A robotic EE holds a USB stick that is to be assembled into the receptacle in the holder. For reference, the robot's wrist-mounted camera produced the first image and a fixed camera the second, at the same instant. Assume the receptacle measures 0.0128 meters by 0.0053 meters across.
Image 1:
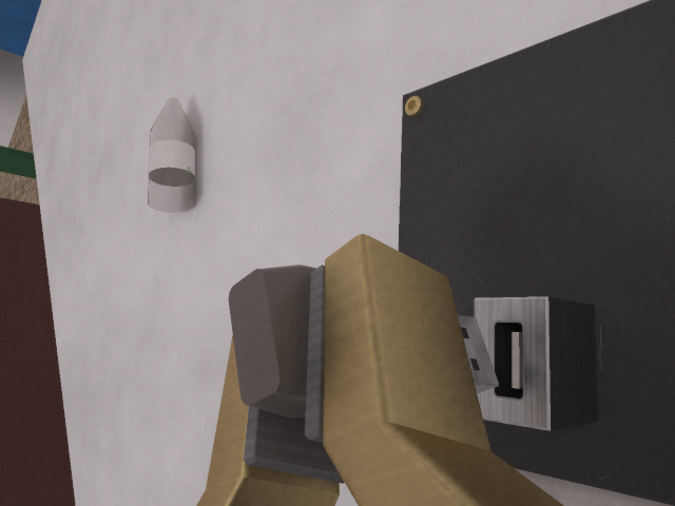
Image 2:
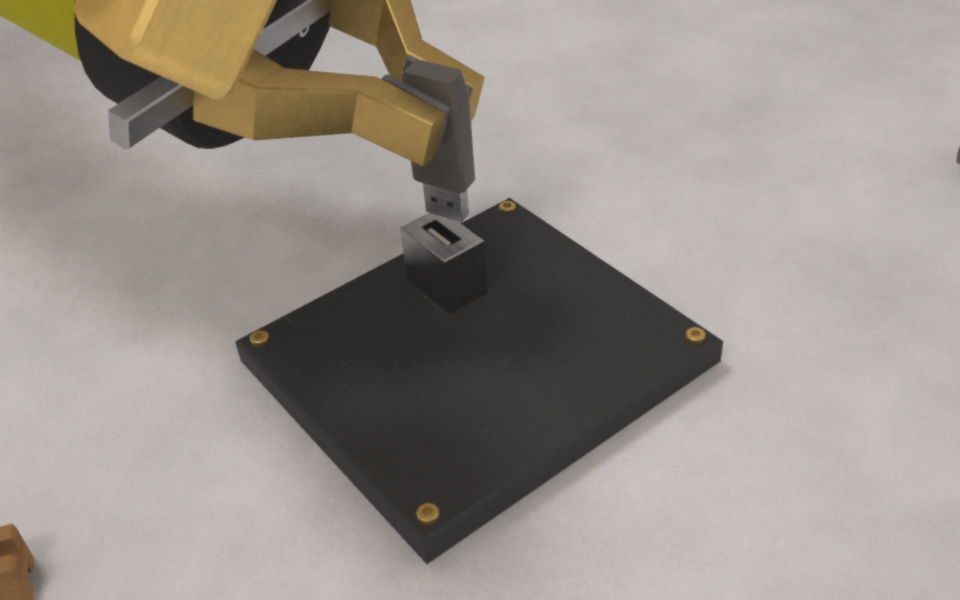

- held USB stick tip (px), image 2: (447, 213)
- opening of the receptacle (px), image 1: (508, 359)
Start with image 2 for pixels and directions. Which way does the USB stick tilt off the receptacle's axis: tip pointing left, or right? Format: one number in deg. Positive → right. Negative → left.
0
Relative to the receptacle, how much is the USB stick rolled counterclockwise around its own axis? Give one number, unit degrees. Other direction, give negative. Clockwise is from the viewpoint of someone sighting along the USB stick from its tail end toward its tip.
+23
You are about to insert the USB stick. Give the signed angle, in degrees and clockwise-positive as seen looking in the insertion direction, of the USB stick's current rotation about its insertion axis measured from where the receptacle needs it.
-23°
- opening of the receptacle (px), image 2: (441, 233)
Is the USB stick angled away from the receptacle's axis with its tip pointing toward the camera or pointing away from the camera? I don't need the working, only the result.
away
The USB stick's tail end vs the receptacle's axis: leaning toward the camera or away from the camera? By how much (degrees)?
3° toward
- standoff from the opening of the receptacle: 6.3 mm
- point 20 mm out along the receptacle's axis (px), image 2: (435, 175)
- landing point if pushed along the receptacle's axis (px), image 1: (495, 355)
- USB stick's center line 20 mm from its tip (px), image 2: (441, 156)
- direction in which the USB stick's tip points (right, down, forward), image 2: [0.06, 0.72, 0.69]
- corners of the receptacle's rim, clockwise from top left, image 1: (494, 322), (522, 322), (523, 399), (494, 395)
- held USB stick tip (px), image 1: (476, 354)
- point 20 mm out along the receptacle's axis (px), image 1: (440, 359)
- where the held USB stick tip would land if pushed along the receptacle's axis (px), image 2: (449, 230)
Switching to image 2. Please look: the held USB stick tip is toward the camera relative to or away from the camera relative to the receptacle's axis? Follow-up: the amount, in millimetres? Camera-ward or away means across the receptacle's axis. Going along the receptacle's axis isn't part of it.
0.8 mm away
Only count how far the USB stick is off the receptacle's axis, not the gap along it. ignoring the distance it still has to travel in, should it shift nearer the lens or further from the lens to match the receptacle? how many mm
nearer the lens, 0.8 mm
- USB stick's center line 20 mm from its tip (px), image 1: (403, 348)
